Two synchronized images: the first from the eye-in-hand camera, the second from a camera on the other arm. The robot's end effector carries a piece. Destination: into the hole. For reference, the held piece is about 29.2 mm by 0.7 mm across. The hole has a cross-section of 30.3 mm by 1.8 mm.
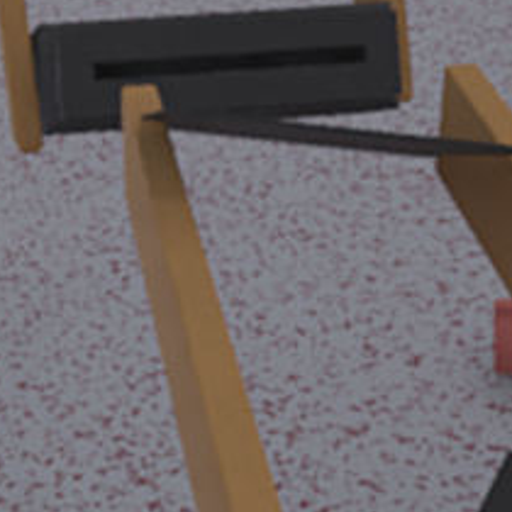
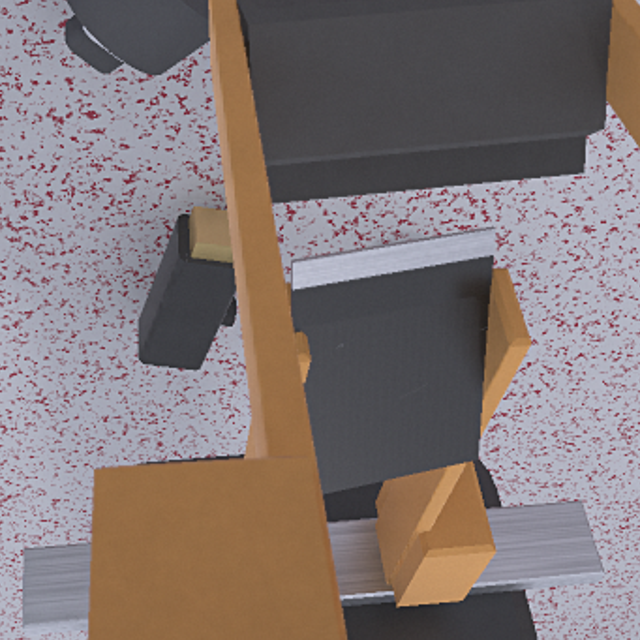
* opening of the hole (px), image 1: (231, 62)
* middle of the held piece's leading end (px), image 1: (266, 138)
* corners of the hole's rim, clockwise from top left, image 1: (94, 63), (364, 46), (366, 62), (95, 80)
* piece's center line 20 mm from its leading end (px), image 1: (309, 135)
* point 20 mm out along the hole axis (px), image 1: (272, 48)
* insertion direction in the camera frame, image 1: [-0.06, 0.03, 1.00]
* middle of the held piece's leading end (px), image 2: (395, 244)
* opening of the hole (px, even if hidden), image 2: (415, 170)
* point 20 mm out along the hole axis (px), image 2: (415, 314)
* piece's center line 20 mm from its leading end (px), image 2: (390, 372)
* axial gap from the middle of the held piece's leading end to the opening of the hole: 14.9 mm
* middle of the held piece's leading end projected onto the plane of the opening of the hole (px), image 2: (395, 141)
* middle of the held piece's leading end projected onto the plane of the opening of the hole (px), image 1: (236, 141)

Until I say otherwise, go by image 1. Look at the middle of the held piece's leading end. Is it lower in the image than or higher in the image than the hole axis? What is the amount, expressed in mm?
lower, 8.7 mm

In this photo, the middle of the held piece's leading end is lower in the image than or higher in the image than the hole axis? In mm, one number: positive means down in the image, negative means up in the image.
8.7

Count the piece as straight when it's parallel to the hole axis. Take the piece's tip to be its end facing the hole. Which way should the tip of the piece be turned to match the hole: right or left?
Left

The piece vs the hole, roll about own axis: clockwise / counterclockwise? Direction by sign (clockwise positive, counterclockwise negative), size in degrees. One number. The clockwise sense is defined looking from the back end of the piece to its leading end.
10

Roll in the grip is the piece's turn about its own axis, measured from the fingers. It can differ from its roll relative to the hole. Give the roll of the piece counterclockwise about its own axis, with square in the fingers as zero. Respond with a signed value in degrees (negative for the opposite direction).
-10

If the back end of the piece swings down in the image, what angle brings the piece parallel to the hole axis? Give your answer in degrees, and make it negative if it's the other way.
0

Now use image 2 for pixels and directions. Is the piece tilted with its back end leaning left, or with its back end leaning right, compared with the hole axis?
left

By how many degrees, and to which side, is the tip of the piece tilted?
2° to the right
